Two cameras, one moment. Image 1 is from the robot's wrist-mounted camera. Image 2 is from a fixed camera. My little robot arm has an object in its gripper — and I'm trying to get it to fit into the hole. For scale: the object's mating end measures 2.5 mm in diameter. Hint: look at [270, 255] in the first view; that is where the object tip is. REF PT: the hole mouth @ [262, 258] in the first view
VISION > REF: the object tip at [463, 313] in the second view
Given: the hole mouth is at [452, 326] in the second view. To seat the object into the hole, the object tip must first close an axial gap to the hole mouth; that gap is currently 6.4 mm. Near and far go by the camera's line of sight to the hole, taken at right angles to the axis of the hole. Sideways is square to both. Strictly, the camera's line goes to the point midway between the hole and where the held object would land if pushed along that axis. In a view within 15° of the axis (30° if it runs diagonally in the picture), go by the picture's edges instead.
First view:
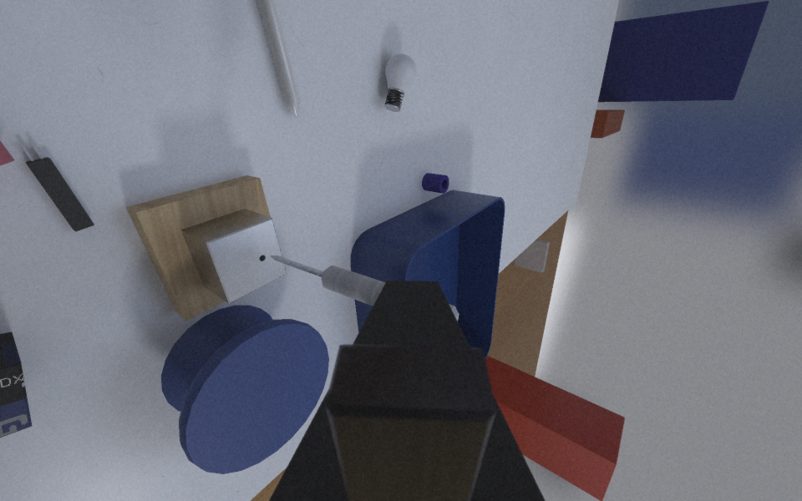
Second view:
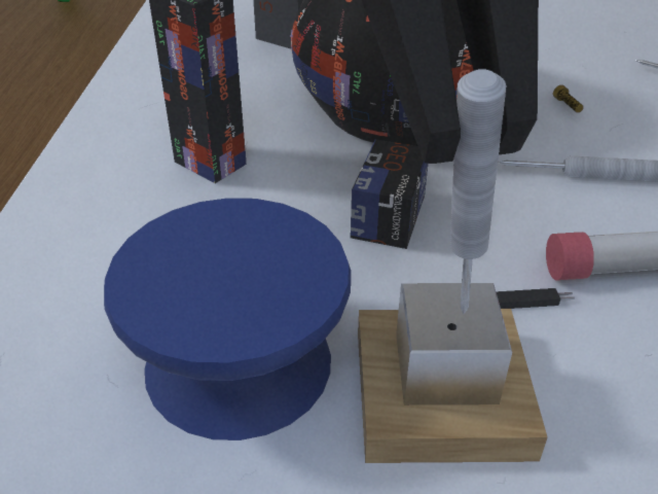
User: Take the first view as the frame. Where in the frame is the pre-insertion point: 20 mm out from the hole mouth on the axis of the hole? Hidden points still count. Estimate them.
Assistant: [288, 270]

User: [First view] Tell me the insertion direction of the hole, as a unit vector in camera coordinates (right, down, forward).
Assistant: [-0.79, -0.24, 0.57]

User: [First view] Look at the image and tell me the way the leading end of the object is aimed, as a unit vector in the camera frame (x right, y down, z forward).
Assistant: [-0.89, -0.25, 0.38]

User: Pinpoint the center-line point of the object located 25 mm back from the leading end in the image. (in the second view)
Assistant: [467, 261]

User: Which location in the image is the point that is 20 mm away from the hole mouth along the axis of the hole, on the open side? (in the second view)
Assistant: [460, 277]

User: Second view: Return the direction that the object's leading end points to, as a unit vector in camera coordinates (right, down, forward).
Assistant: [0.10, 0.62, 0.78]

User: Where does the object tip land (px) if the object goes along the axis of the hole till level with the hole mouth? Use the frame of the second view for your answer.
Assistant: [461, 328]

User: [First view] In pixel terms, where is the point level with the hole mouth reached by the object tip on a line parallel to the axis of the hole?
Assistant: [262, 252]

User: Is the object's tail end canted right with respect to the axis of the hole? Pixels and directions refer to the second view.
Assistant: No

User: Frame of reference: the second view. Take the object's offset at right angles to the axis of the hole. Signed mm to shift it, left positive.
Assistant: 2.7 mm

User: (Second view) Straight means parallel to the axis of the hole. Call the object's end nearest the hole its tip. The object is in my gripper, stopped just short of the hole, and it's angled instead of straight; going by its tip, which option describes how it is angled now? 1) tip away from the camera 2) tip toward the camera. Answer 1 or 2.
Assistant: 1
